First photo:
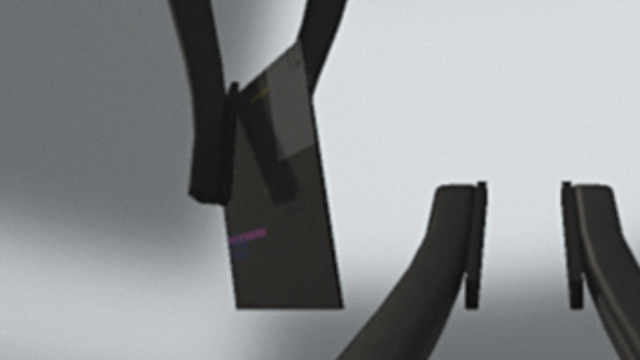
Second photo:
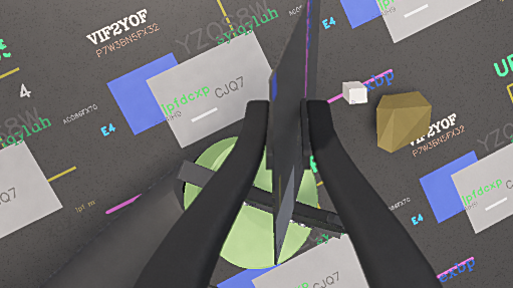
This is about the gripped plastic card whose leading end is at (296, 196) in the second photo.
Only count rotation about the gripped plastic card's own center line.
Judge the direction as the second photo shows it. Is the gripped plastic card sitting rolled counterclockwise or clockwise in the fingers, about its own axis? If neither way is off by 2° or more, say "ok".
clockwise
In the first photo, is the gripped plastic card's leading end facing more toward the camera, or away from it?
toward
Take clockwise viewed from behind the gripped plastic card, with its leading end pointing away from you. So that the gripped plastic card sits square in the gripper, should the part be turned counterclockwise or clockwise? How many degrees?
16° counterclockwise
